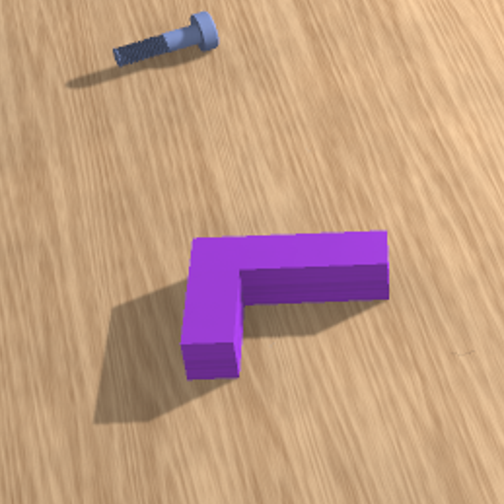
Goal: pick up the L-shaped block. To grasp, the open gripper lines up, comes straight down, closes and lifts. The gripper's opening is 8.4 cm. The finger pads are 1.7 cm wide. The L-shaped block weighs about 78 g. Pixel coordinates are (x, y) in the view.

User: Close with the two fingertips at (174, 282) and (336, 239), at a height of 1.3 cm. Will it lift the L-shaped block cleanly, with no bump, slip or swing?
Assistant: No.
